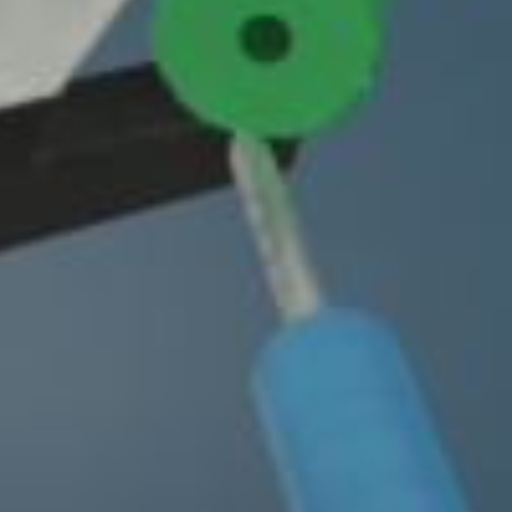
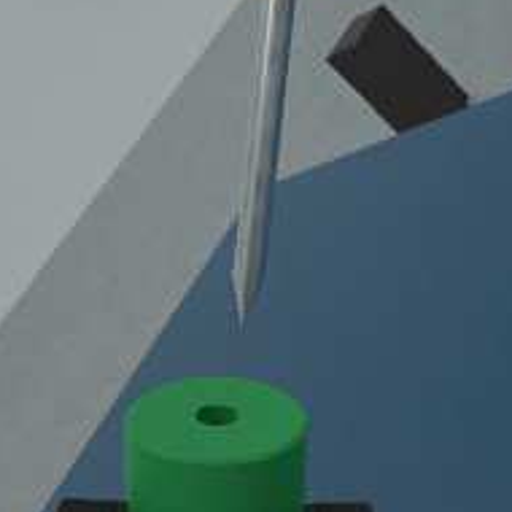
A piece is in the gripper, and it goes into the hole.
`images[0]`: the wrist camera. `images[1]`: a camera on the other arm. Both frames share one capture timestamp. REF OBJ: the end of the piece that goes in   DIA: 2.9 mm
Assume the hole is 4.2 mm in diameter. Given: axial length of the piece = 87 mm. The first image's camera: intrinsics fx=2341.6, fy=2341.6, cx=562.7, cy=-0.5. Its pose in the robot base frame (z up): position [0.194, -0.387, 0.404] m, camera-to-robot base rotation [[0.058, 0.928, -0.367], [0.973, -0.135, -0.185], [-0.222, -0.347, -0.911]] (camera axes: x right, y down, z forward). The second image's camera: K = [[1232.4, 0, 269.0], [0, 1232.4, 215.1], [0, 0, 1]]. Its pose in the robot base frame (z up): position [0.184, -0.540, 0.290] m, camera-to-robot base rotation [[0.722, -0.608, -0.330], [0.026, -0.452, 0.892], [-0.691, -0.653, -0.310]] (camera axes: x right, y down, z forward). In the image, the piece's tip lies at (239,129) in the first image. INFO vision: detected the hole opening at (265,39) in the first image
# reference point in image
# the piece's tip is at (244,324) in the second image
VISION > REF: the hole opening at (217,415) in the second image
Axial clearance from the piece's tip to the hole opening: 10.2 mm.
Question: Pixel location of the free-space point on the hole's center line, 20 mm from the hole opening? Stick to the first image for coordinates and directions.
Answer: (239,156)
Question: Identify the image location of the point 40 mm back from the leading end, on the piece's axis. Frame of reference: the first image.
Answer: (350,435)
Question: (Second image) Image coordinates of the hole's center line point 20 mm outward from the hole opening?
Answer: (219,216)
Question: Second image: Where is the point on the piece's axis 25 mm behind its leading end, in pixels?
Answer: (273,51)
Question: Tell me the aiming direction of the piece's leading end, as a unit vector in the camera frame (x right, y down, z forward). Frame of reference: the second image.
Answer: [-0.11, 0.99, 0.08]
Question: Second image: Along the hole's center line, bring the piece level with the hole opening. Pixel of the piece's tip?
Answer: (241,423)
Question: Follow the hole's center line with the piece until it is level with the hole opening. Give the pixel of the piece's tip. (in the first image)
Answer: (252,71)
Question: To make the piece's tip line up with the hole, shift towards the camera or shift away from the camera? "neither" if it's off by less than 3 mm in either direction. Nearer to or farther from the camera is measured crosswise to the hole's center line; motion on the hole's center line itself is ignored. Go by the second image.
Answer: neither
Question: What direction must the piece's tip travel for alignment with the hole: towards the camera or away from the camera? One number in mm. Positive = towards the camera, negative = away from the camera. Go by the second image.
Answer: -2
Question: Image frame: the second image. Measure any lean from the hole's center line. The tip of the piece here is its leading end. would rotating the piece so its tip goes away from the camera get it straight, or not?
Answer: yes
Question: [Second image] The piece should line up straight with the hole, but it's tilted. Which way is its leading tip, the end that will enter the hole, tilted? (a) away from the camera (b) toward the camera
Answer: b
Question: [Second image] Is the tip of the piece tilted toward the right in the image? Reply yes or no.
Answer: no
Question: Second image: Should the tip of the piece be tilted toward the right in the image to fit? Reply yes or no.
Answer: yes
